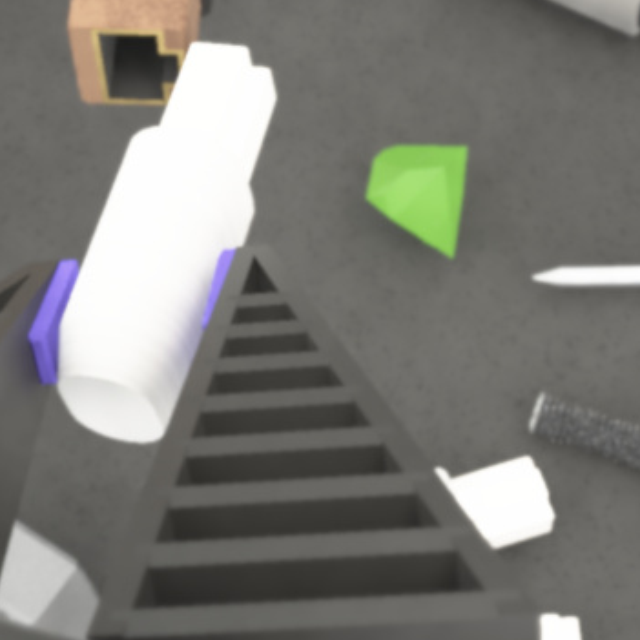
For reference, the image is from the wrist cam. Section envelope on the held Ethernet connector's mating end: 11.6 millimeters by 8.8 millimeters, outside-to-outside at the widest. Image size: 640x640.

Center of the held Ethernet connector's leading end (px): (228, 77)
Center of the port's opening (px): (132, 67)
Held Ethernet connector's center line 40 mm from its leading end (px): (127, 362)
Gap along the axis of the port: 1.0 mm
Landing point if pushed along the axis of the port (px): (229, 71)

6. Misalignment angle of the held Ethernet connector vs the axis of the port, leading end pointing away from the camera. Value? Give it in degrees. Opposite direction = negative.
-2

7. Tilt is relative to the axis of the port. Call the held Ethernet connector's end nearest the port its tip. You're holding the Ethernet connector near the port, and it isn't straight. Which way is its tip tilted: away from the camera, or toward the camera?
toward

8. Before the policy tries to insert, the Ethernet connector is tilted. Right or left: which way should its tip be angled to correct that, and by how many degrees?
Left, 13 degrees

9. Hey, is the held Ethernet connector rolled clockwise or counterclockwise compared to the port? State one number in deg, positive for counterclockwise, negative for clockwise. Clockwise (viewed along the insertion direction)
9

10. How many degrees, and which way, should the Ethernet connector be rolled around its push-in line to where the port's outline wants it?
9° clockwise.
